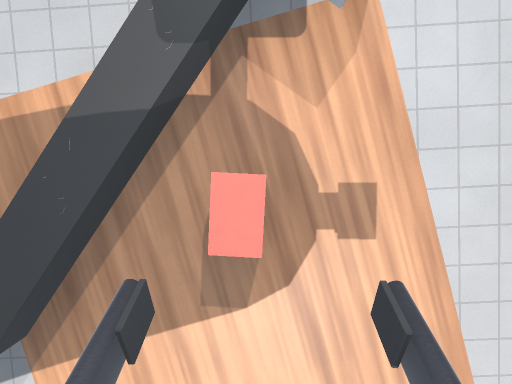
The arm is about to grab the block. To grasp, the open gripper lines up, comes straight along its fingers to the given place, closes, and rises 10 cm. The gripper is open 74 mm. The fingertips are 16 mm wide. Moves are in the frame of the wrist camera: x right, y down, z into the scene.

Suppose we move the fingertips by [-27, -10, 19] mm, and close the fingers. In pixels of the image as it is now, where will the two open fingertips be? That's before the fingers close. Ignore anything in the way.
[101, 253] and [285, 254]

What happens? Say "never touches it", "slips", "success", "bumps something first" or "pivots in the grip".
never touches it

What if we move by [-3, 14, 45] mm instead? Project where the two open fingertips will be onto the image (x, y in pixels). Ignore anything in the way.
[180, 289] and [329, 290]

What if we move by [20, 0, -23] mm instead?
[197, 329] and [498, 332]

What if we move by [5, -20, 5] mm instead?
[170, 234] and [382, 234]
